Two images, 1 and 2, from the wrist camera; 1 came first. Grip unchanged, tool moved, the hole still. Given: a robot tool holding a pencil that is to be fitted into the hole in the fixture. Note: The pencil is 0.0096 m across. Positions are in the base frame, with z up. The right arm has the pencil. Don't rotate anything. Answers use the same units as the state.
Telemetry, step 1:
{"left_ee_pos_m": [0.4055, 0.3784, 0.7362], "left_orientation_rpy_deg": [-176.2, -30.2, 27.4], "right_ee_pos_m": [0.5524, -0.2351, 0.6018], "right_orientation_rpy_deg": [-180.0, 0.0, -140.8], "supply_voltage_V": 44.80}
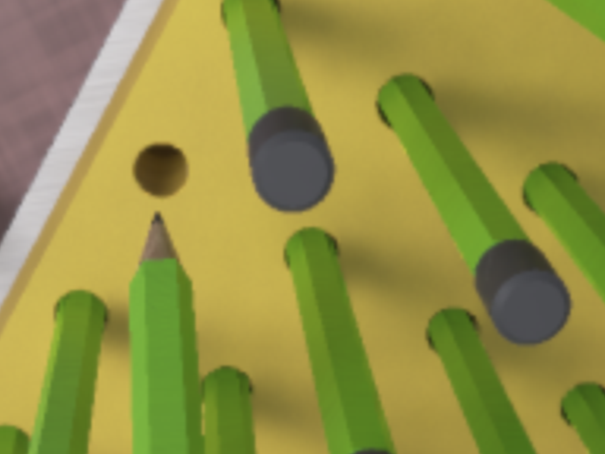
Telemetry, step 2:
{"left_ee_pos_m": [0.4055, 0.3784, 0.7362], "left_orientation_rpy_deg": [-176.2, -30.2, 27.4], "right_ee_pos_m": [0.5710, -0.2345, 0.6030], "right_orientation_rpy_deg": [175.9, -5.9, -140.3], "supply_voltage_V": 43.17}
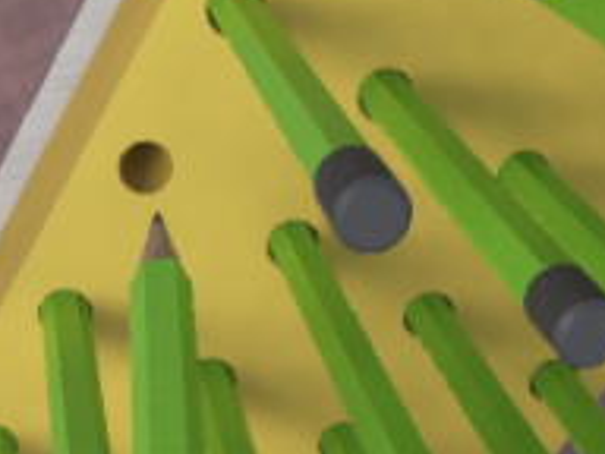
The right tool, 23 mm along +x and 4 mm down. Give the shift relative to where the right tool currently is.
[0.0230, 0.0000, -0.0040]

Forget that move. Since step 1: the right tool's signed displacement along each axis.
[0.0186, 0.0006, 0.0012]
